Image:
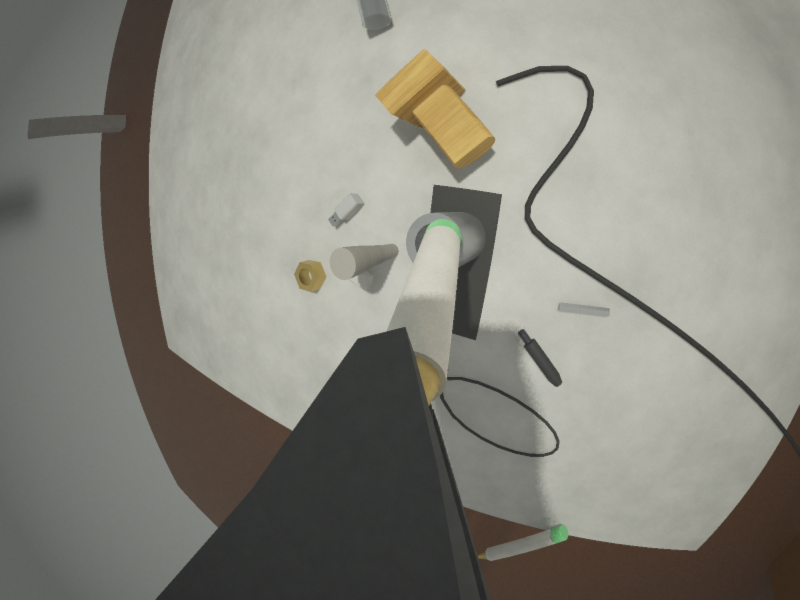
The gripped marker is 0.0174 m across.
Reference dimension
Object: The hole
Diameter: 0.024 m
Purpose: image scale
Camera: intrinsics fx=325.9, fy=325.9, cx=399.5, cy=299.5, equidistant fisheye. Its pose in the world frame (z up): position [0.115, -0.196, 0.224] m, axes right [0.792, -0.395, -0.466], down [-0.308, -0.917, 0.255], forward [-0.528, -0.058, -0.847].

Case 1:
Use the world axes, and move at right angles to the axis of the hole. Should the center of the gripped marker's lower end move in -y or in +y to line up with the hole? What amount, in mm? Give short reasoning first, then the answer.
Move down in the image ≈ 3.5 mm, along [-0.17, -0.99, 0.00]
Move away from the camera ≈ 13.8 mm, along [-0.99, 0.17, 0.00]
y: 3.5 × -0.99 + 13.8 × 0.17 = -1.1 mm
=> -y, 1.1 mm
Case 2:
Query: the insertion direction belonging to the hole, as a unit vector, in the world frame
[0.00, 0.00, -1.00]
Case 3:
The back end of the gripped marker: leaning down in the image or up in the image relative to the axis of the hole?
down
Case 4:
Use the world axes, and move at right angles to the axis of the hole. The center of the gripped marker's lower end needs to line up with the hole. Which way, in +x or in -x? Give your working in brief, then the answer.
Move down in the image ≈ 3.5 mm, along [-0.17, -0.99, 0.00]
Move away from the camera ≈ 13.8 mm, along [-0.99, 0.17, 0.00]
x: 3.5 × -0.17 + 13.8 × -0.99 = -14.3 mm
=> -x
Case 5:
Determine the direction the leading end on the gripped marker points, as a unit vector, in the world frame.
[-0.14, 0.33, -0.93]
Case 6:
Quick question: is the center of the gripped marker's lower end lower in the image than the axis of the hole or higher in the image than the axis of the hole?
higher
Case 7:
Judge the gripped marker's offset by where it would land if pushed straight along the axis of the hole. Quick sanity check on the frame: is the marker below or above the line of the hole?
Above
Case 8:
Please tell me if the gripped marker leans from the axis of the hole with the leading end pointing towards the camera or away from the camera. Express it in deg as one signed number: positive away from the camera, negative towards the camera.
12
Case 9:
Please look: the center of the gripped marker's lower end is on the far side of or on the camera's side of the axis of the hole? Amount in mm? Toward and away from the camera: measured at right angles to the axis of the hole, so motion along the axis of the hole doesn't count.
camera's side, 13.8 mm
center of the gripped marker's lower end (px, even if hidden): (443, 235)
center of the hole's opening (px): (434, 244)
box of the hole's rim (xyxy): [415, 223, 454, 265]
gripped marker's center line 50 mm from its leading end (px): (432, 280)
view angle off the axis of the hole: 23 deg
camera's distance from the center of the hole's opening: 18.5 cm
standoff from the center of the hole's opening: 18.9 mm
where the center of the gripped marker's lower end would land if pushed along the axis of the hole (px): (455, 232)
